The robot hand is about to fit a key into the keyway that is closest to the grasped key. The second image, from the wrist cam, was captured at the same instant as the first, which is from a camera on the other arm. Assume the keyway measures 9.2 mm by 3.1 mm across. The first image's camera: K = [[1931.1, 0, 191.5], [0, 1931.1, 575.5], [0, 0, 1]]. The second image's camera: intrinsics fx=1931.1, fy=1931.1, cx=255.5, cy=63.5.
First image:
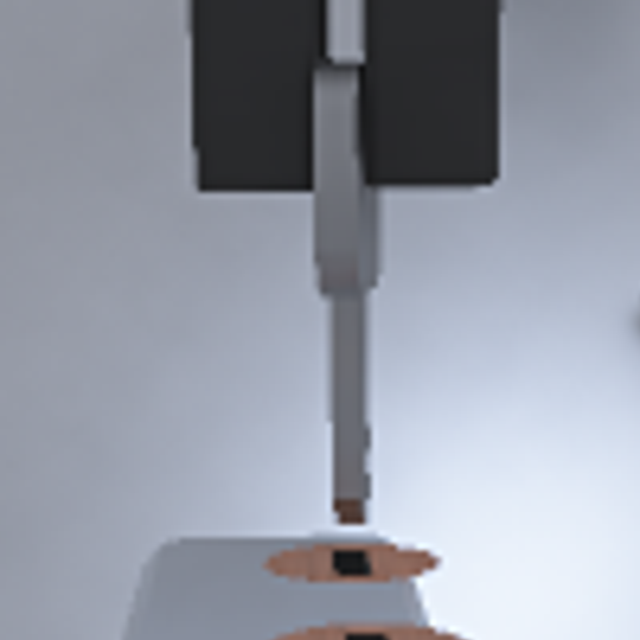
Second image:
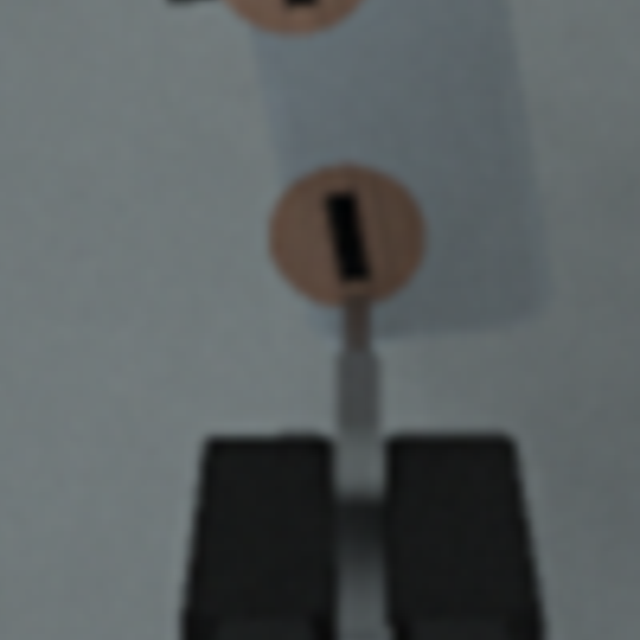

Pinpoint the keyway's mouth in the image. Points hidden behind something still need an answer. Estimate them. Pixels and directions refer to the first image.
(351, 562)

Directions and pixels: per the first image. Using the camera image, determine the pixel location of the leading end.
(352, 522)

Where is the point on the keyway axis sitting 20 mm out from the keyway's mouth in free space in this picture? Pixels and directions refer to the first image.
(349, 320)

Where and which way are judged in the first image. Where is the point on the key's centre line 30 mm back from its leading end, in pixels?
(348, 168)

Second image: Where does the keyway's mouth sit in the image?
(347, 237)

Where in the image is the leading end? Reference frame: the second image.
(357, 321)

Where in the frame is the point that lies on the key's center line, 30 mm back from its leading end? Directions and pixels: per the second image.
(359, 503)

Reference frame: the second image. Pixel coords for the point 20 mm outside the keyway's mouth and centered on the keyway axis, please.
(347, 341)

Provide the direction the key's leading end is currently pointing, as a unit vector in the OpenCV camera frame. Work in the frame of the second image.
[0.04, -0.34, 0.94]

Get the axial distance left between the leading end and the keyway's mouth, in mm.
2 mm

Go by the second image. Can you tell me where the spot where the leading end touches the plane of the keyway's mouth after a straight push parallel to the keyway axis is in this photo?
(356, 312)

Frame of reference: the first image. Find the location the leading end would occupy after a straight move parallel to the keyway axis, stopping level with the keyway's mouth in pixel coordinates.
(352, 542)

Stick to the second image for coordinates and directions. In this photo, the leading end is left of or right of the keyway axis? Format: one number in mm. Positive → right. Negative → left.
1

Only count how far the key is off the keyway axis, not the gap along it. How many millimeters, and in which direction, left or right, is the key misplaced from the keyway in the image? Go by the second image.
1 mm, right

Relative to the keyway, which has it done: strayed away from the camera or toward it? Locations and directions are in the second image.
away

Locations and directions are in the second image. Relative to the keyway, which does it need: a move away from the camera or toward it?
toward

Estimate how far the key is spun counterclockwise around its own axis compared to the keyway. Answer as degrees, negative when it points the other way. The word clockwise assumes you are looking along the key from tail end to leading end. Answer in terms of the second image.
-9

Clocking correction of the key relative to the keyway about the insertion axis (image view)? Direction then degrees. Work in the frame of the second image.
CCW 9 deg
